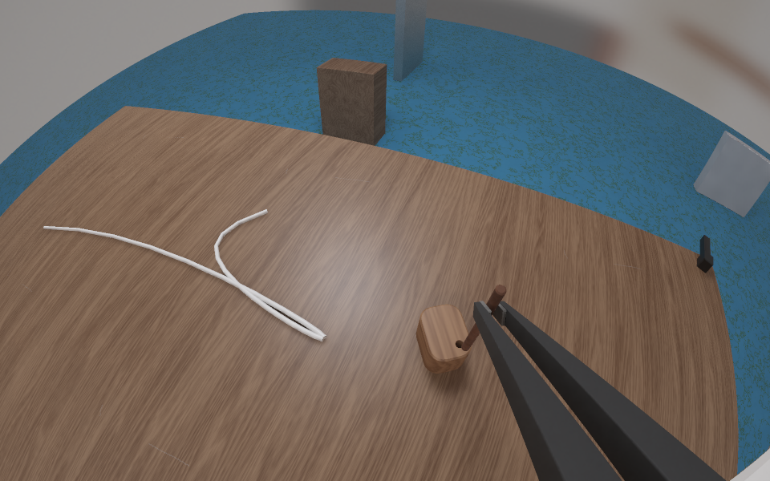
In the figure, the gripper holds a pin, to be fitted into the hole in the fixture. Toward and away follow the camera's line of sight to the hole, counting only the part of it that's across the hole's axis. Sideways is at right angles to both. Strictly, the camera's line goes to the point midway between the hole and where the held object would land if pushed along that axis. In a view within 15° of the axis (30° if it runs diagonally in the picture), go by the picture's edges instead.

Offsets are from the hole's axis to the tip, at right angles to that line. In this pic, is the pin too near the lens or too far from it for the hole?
Too near

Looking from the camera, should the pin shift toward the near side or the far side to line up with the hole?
Far side

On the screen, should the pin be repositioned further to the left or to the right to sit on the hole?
It should be repositioned further to the left.

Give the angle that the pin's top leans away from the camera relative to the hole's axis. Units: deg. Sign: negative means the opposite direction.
-4

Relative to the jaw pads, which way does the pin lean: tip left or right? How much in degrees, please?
0°
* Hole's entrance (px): [459, 344]
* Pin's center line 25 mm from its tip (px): [475, 332]
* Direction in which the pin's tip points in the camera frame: [0.00, 0.60, 0.80]
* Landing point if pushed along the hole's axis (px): [462, 352]
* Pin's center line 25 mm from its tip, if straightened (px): [475, 329]
